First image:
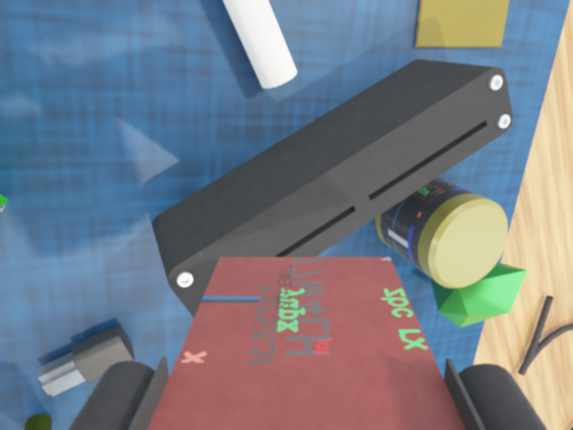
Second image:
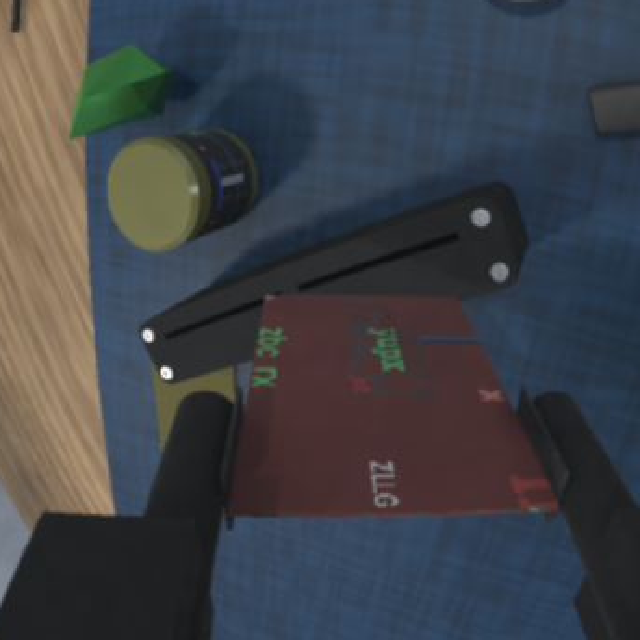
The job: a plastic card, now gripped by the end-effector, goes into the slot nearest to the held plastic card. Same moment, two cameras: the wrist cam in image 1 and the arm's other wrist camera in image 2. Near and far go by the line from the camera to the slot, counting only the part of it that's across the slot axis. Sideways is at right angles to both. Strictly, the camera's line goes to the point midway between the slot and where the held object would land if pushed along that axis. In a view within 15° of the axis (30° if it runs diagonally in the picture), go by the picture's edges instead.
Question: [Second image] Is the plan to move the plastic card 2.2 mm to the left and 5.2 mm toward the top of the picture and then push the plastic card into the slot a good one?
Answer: No. Swing the plastic card's tail end 23° to the left and 4° toward the top of the picture, pivoting on its tip. Roll it 26° anticlockwise, as seen from its tail end. Then make that move, and push it straight in.
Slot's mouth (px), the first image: (291, 249)
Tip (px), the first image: (304, 258)
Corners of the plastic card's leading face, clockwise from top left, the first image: (224, 256), (385, 256), (385, 259), (224, 259)
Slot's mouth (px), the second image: (373, 263)
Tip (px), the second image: (362, 296)
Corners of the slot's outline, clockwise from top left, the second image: (296, 285), (457, 231), (460, 239), (299, 292)
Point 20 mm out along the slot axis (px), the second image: (351, 280)
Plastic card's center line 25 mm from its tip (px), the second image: (369, 337)
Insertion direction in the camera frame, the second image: [0.39, -0.45, 0.80]
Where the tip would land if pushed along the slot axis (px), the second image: (379, 280)
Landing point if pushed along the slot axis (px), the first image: (285, 236)
